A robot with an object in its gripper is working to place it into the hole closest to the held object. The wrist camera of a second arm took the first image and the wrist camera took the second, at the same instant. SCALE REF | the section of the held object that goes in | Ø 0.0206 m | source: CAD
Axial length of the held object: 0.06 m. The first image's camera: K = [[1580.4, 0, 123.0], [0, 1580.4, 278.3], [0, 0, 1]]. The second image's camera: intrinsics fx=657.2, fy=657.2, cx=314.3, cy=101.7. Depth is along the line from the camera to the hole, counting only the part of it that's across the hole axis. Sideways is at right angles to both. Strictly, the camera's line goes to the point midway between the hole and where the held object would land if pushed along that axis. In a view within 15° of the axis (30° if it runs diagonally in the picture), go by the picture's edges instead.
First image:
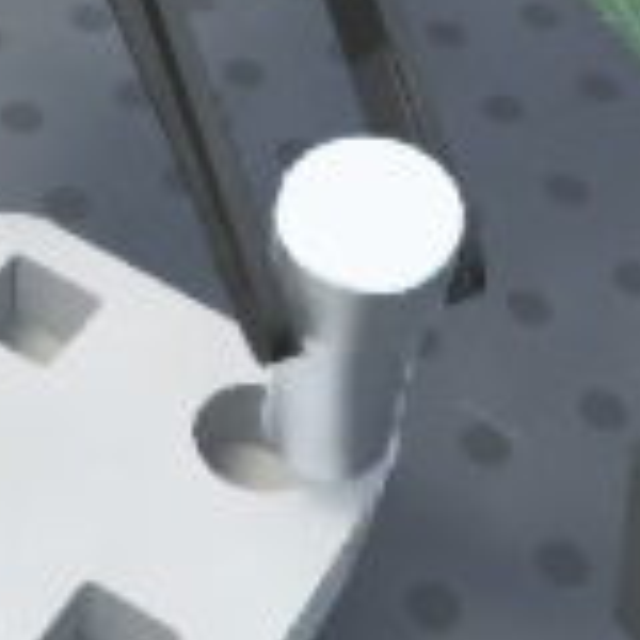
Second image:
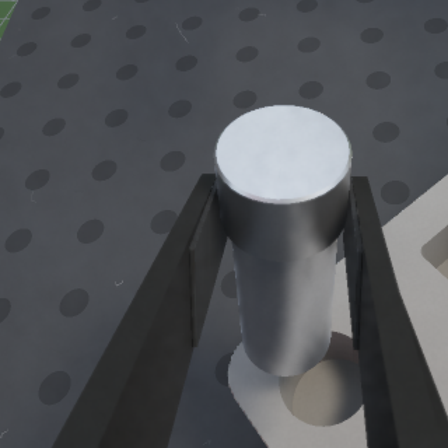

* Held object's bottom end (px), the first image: (328, 422)
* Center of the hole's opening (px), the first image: (259, 437)
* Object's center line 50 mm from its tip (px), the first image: (362, 252)
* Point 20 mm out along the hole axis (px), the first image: (281, 361)
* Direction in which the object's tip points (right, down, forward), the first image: [0.02, 0.52, 0.85]
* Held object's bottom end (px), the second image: (286, 333)
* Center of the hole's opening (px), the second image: (324, 376)
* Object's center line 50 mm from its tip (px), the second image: (283, 187)
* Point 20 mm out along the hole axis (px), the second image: (310, 341)
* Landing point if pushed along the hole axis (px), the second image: (294, 350)
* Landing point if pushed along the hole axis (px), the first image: (315, 458)
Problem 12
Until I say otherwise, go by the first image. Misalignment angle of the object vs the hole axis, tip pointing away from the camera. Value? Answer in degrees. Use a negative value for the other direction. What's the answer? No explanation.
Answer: 12
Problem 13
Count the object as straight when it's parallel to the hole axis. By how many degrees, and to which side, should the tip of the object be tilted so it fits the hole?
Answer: 4° to the left
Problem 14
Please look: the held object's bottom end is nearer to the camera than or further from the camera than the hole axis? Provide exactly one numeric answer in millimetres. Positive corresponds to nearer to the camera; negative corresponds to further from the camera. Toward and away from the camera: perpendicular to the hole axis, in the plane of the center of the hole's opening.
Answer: 0.5
